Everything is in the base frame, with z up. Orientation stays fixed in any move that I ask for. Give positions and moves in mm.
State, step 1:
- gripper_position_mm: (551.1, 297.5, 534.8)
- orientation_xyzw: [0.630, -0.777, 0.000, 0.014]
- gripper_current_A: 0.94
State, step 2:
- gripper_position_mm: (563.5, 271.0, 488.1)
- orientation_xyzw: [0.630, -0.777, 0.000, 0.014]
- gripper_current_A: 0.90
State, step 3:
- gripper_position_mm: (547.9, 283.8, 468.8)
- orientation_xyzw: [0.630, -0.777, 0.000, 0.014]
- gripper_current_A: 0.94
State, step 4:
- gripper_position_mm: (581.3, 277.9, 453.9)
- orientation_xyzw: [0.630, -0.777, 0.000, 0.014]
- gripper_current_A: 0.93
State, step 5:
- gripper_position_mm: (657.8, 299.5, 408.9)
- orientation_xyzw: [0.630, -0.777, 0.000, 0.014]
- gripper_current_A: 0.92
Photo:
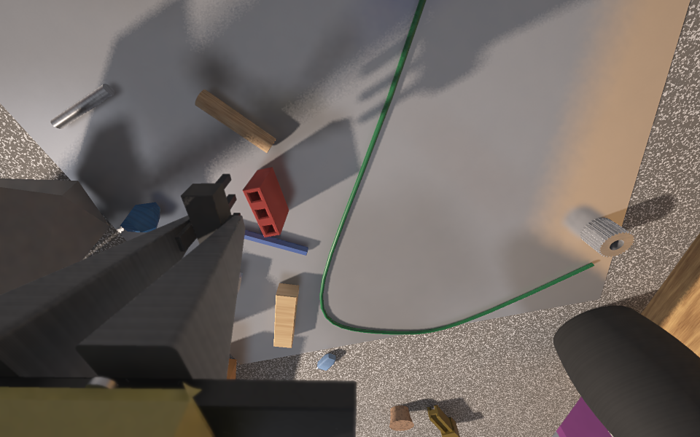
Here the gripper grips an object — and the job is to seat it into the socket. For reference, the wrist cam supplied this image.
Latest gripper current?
0.92 A
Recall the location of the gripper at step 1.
(551.1, 297.5, 534.8)
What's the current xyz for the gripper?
(657.8, 299.5, 408.9)
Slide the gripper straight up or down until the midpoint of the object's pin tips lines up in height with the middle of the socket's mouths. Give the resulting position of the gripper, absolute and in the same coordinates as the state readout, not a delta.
(657.8, 299.5, 398.2)
